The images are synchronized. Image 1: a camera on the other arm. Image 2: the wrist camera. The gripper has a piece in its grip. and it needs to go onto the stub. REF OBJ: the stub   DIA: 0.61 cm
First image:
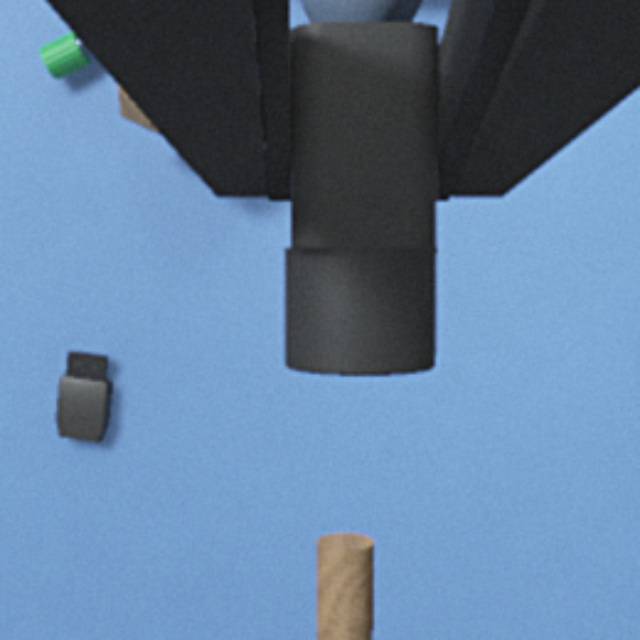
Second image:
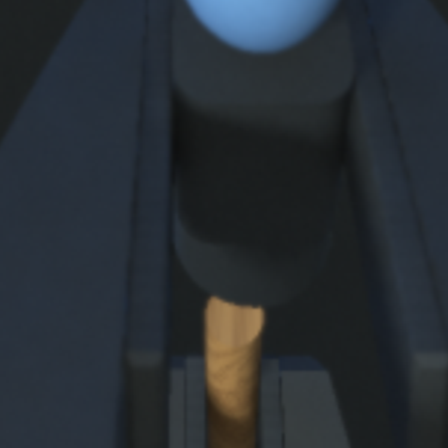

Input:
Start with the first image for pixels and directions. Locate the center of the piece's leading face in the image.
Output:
(359, 367)

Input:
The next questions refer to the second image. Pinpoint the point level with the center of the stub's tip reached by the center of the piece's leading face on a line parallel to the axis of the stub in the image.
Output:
(247, 314)

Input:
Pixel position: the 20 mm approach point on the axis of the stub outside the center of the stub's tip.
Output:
(237, 217)

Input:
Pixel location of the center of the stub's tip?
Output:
(234, 315)

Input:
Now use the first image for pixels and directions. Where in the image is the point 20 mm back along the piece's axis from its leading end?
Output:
(360, 173)

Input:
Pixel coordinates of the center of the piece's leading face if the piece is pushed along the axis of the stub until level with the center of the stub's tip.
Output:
(358, 541)

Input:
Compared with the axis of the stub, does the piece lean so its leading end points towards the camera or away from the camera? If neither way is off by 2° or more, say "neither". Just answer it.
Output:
neither

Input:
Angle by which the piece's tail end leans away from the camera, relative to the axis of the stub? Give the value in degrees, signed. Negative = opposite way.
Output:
0

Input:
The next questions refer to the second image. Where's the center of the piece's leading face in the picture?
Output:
(251, 223)

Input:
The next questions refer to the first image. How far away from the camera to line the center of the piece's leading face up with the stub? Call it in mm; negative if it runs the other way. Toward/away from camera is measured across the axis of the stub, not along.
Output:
-0.2

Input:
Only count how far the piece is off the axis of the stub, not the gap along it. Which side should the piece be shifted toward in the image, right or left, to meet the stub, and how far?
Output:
Left, 1.4 mm

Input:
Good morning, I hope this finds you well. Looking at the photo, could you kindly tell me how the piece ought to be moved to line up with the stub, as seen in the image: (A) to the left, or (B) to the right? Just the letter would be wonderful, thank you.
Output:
A

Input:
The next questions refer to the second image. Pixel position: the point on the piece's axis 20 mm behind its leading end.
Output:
(255, 104)

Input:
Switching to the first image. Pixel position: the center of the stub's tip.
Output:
(345, 541)
